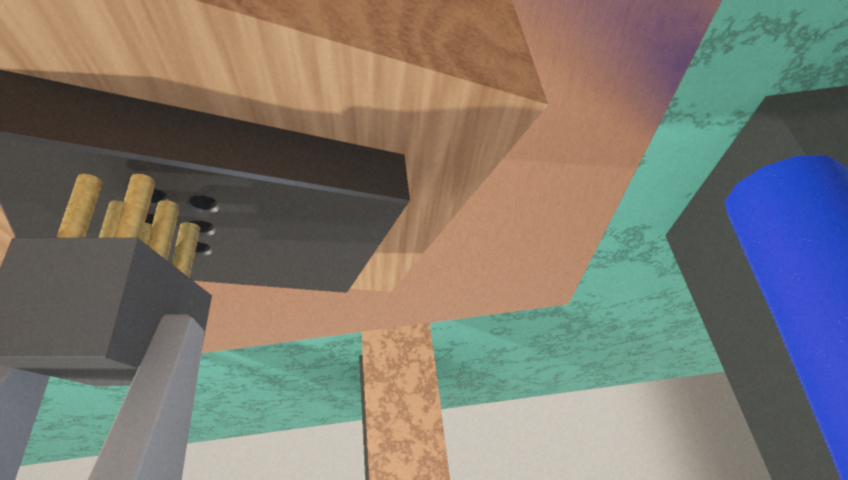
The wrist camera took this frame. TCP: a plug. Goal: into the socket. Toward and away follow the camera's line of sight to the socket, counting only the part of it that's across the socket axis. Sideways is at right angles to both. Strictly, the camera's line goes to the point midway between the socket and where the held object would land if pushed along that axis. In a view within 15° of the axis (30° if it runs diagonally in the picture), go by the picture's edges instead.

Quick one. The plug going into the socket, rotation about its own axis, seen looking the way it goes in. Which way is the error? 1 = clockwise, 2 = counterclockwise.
2
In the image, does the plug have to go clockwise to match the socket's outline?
Yes.
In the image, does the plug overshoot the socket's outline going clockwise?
No.
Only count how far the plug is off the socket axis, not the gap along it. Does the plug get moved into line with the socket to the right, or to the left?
right
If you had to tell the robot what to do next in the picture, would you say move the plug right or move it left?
I'd say move it right.
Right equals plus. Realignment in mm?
8 mm
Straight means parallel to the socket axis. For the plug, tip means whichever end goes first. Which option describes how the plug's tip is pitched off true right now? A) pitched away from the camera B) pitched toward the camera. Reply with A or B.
B
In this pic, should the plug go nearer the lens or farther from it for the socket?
Farther
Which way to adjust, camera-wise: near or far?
Far.
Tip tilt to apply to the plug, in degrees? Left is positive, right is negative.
+3°
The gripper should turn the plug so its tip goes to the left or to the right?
So the tip goes to the left.
